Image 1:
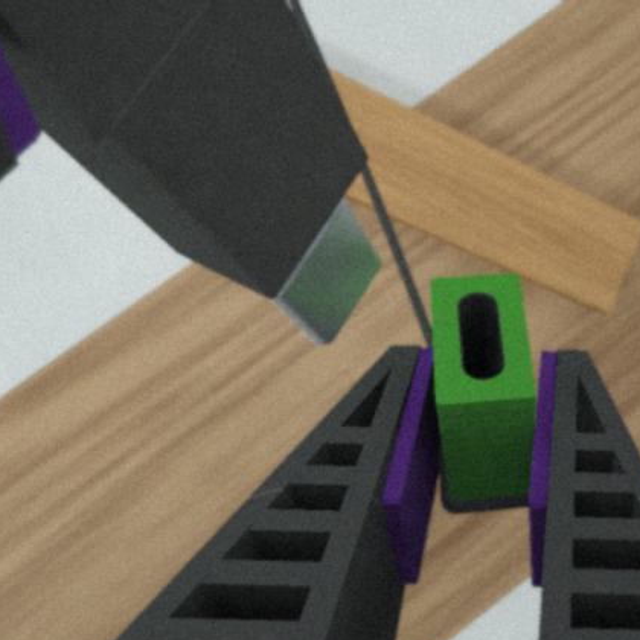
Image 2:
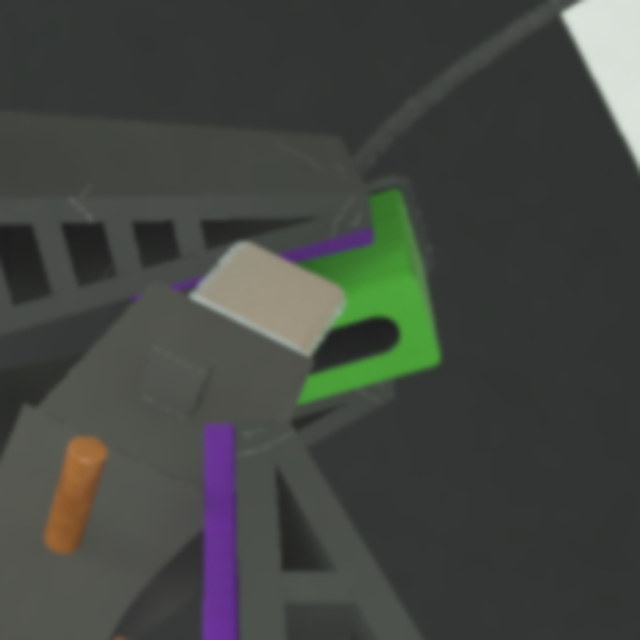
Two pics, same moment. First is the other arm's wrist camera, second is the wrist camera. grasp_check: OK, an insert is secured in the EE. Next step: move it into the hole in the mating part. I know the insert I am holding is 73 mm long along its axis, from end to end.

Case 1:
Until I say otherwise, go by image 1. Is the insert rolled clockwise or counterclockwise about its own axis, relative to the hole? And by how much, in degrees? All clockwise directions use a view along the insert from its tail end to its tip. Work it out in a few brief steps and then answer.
Across its tip, its midline runs from [319, 343] to [375, 256]
Matched to the hole, that would run from [351, 347] to [344, 252]
So it's rolled about 36° clockwise
Final answer: Clockwise, 36°
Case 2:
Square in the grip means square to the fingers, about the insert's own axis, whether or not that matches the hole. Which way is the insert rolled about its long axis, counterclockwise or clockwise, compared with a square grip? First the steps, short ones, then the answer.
Across its tip, its midline runs from [319, 343] to [375, 256]
Square in the fingers, that would run from [333, 347] to [361, 251]
So it's rolled about 17° clockwise
Final answer: Clockwise
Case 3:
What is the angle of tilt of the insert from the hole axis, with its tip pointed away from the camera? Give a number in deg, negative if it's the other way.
19
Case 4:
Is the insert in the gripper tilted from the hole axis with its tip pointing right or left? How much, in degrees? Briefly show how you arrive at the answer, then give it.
Tip at [347, 298]
30 mm back along its center line: [226, 144]
If it were straight, that would be at [287, 58]
The difference has a component of 67.1 px left
At about 11.63 px/mm, that's 67.1 / 11.63 = 5.8 mm
Its tail end leans asin(5.8 / 30) = 11° that way, so its tip points right
Final answer: Right, 11°
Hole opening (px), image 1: [480, 334]
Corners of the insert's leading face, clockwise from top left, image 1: [365, 251], [385, 260], [329, 348], [308, 338]
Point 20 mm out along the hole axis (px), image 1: [470, 209]
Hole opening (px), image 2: [333, 348]
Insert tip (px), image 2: [289, 275]
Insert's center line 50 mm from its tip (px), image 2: [86, 534]
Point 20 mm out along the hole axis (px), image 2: [343, 448]
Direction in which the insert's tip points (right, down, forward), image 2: [0.37, -0.59, 0.72]
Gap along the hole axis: 8.3 mm
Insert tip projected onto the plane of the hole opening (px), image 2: [287, 238]
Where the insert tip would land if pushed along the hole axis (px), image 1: [359, 346]
